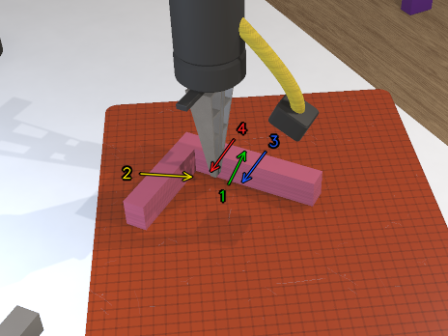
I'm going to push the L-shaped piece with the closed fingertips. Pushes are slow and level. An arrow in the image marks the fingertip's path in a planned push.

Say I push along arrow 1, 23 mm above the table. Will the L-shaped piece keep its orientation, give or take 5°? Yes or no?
No
